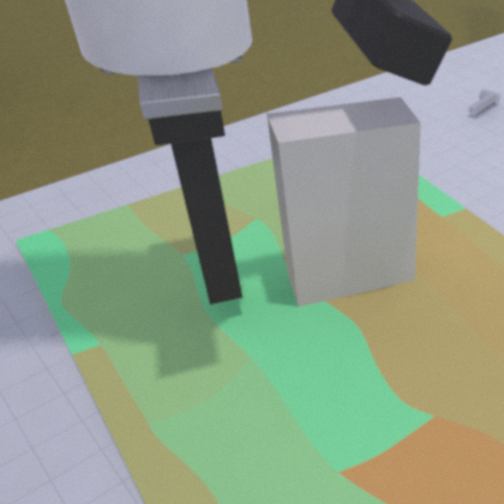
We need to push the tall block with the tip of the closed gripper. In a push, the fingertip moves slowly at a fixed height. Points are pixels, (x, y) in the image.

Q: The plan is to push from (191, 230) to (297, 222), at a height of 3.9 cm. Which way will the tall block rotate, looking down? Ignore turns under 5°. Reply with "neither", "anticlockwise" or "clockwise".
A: neither
